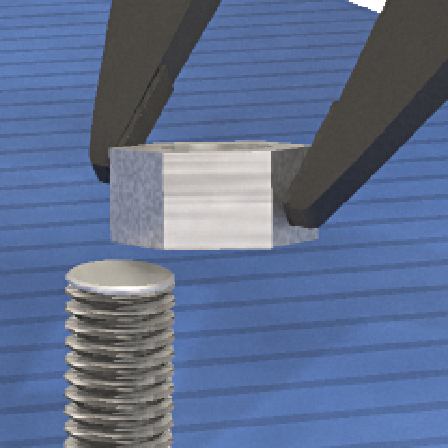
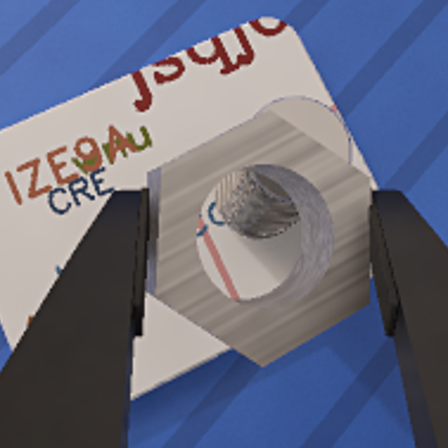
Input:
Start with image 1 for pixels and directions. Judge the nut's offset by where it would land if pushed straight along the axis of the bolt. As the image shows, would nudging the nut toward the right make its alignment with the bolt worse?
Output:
Yes
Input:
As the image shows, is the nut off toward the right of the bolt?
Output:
Yes
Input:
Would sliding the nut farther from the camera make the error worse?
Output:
Yes
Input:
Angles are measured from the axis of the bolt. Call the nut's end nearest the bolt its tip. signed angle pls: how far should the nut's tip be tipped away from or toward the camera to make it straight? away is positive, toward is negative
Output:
+9°
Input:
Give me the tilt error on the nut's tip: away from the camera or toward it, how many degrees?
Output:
Toward the camera, 9°
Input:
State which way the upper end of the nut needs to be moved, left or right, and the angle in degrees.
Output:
Right, 2 degrees
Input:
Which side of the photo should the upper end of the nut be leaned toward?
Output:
The right.
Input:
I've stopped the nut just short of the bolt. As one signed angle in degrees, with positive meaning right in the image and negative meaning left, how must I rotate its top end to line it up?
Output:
2°
